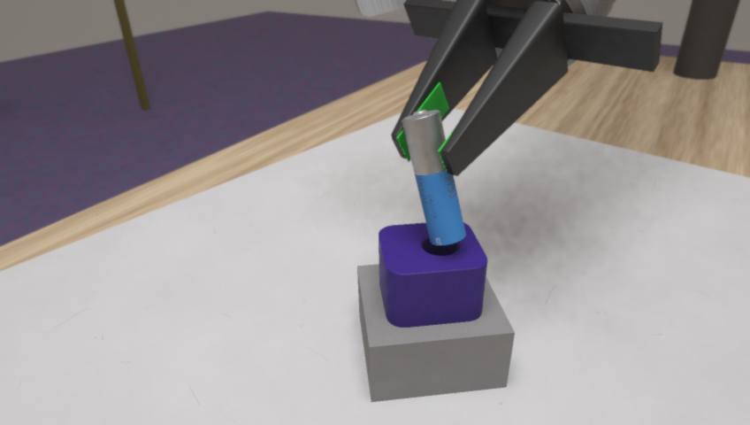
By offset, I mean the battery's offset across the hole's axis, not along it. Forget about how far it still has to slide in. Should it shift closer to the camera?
No

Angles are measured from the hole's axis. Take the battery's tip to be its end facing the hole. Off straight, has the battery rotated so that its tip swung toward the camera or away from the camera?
Toward the camera

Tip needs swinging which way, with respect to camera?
Away from the camera.

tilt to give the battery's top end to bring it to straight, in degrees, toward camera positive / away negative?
+10°

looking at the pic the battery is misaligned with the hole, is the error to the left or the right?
to the right

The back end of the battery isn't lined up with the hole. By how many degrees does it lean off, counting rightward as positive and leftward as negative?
-15°

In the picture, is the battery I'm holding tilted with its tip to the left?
No

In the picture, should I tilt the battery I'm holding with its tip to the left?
Yes
